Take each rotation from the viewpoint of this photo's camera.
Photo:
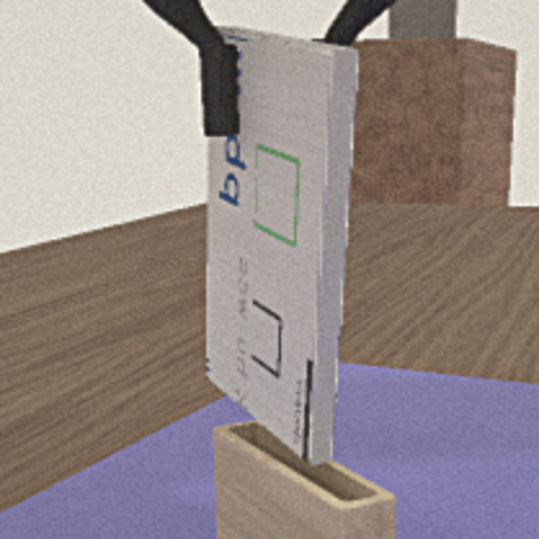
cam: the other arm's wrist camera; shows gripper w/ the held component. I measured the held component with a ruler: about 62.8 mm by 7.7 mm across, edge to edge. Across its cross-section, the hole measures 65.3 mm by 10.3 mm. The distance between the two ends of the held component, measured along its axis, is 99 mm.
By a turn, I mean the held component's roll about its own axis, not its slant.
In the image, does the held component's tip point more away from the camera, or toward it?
away
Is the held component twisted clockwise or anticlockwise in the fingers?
clockwise
